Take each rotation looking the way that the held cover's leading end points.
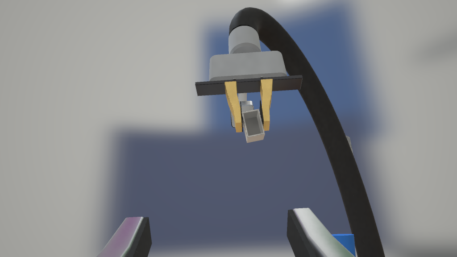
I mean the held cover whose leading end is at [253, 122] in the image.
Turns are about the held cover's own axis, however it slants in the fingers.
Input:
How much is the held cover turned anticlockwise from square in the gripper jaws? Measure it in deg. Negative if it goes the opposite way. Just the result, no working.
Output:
-9

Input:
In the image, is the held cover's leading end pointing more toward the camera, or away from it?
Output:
Toward
